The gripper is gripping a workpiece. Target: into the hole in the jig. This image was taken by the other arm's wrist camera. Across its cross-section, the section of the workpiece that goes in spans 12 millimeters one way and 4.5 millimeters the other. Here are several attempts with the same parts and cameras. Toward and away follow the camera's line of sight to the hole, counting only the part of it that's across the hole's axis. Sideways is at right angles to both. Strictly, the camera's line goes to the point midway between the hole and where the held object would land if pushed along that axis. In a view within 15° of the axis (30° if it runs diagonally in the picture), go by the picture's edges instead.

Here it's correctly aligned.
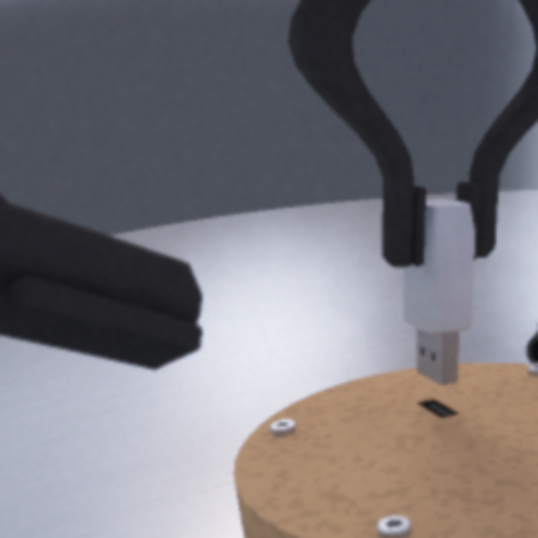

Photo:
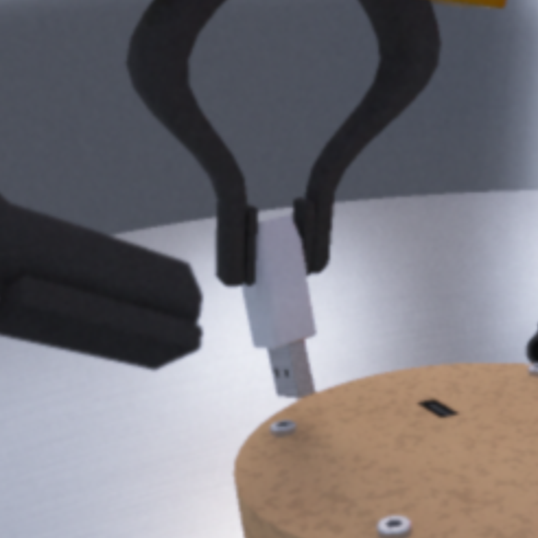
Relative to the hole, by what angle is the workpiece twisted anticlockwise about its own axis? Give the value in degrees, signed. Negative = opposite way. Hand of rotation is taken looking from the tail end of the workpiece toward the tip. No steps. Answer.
8
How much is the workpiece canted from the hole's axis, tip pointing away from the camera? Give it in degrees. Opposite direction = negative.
-8

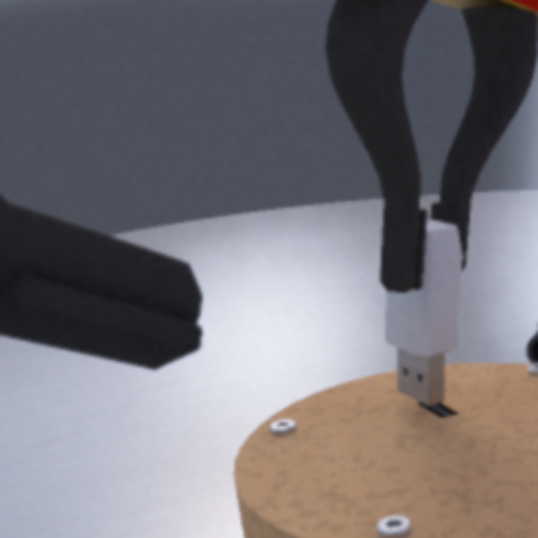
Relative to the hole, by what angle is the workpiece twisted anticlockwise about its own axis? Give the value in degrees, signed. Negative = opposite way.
10
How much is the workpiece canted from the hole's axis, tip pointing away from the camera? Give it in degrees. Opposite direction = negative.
3

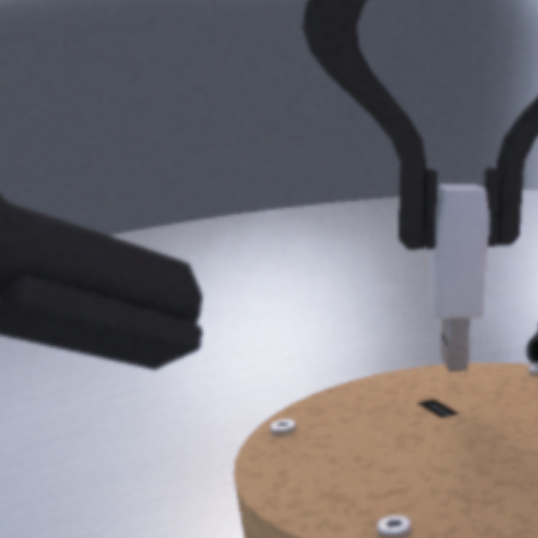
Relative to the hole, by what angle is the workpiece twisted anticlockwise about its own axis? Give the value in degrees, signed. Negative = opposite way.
-21
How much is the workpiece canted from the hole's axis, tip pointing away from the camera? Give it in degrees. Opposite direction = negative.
0

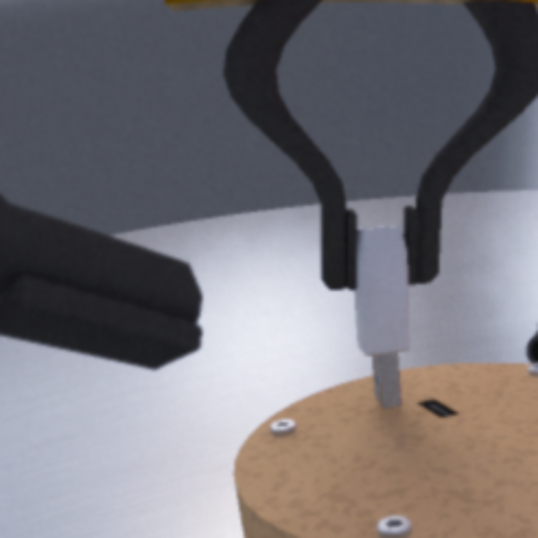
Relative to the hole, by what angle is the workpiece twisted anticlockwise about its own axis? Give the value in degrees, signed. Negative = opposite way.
-16
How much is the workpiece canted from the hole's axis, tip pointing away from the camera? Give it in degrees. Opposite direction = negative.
-7

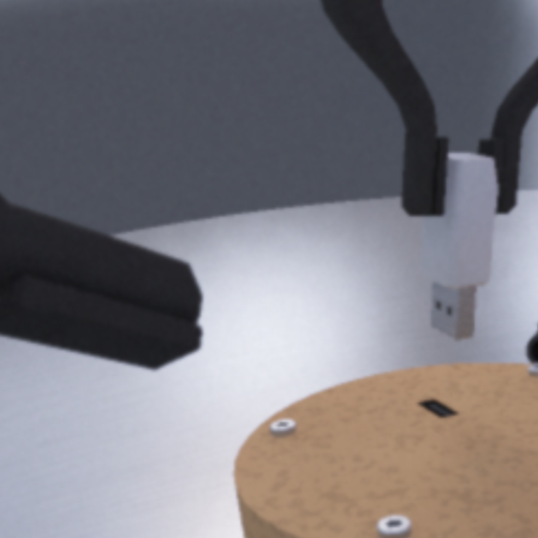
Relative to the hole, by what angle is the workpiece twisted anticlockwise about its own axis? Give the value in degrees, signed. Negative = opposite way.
0
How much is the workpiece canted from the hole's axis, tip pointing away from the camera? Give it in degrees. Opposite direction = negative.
3

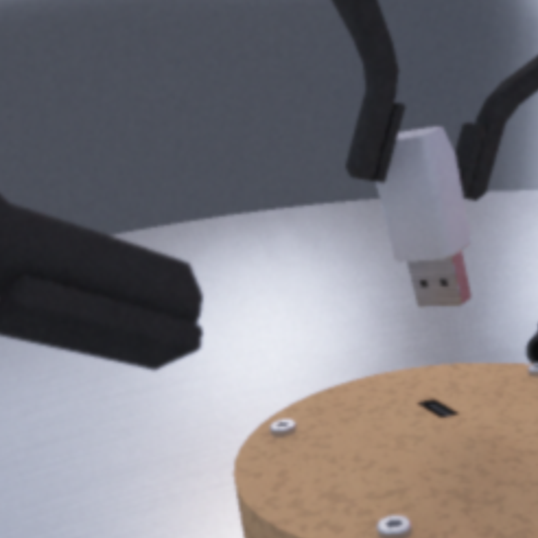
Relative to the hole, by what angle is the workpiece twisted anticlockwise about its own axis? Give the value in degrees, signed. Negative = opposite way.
29
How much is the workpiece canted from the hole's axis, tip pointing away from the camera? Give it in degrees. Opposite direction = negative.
7
